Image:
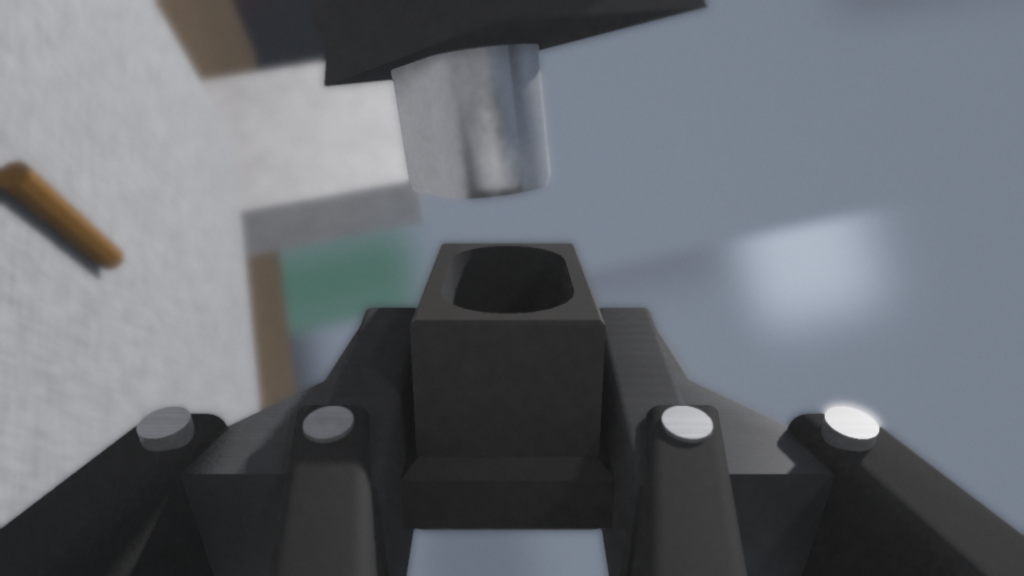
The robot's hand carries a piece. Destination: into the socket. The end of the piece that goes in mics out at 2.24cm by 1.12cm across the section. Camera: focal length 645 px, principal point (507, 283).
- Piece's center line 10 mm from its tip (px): (464, 94)
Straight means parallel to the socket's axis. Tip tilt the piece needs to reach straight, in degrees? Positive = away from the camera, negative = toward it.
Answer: +3°
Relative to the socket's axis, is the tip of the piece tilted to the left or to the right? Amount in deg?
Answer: 7° right
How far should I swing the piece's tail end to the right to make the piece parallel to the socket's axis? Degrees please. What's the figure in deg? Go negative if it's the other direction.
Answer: 7
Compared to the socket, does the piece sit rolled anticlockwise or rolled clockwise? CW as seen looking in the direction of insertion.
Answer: Anticlockwise
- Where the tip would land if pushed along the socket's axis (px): (477, 273)
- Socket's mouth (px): (507, 274)
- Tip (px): (476, 187)
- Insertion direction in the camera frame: [0.00, 0.95, 0.32]
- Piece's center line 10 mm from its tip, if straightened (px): (474, 94)
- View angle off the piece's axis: 83°
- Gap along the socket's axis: 10 mm
